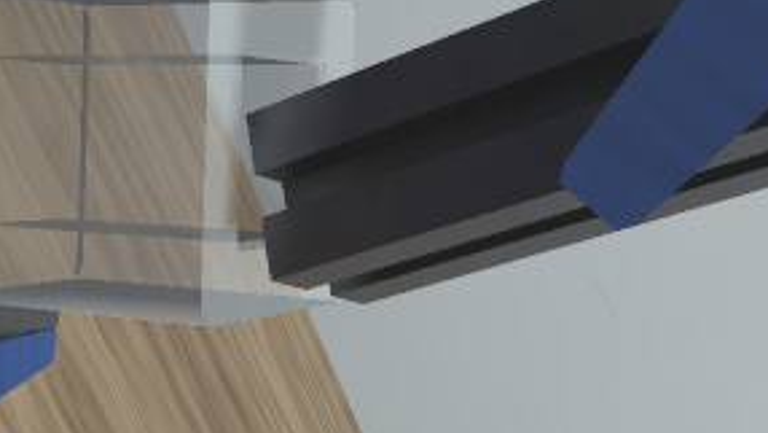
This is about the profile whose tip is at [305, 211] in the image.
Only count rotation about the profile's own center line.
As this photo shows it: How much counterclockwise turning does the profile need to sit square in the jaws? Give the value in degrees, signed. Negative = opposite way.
28
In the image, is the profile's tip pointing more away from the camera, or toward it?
Away
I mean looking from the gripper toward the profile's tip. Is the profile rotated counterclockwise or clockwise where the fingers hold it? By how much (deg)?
Clockwise, 28°
